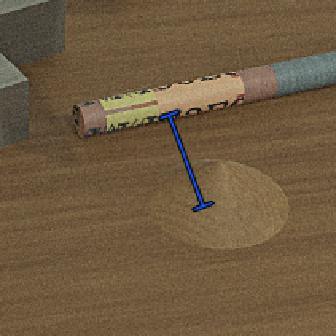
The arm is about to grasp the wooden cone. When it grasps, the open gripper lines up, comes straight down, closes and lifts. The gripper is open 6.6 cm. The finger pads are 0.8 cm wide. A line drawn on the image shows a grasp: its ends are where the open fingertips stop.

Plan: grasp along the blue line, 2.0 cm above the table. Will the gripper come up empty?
Yes.
